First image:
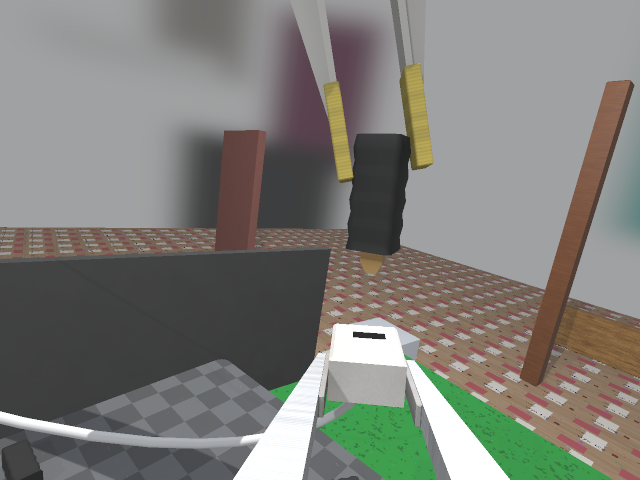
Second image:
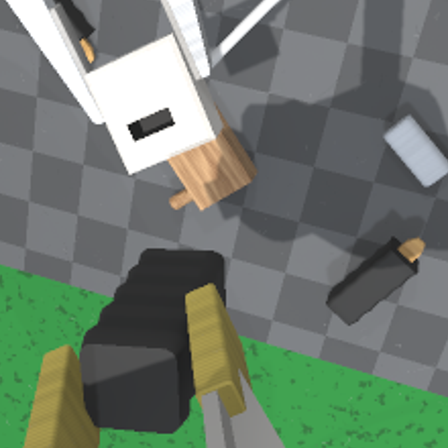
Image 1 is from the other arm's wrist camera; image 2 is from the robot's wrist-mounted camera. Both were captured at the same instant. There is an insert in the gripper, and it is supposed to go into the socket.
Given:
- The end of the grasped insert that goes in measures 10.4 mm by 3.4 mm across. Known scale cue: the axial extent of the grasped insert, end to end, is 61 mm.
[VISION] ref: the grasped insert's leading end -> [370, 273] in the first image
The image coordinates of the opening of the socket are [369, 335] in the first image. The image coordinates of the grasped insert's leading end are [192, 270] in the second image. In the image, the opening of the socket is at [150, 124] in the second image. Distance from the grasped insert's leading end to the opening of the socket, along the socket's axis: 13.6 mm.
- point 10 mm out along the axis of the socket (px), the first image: [370, 310]
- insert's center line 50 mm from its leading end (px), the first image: [381, 162]
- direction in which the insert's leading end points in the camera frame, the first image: [-0.05, 0.98, 0.21]
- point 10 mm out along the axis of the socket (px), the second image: [142, 133]
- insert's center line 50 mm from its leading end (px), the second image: [143, 363]
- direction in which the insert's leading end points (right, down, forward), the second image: [0.25, -0.45, 0.86]
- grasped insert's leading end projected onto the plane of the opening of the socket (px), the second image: [200, 252]
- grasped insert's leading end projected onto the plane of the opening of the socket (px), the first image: [369, 301]
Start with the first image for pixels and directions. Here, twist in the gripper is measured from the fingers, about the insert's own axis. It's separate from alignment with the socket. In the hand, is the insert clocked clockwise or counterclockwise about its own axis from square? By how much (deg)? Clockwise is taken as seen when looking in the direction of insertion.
clockwise, 22.5 deg
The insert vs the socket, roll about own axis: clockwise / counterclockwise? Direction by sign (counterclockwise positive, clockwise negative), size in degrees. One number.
-21.9
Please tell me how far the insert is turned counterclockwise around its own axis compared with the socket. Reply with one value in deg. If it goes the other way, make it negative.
-21.9
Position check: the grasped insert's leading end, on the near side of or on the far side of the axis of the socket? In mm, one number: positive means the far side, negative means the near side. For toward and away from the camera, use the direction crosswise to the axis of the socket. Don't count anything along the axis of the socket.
36
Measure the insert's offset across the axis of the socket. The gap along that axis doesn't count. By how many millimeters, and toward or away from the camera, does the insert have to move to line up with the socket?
36 mm toward the camera.
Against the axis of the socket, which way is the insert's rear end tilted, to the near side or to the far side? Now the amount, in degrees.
0.0 deg
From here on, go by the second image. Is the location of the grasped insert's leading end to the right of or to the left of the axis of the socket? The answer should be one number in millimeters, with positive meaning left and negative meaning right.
-14
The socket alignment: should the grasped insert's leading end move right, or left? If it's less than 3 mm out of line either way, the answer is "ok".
left
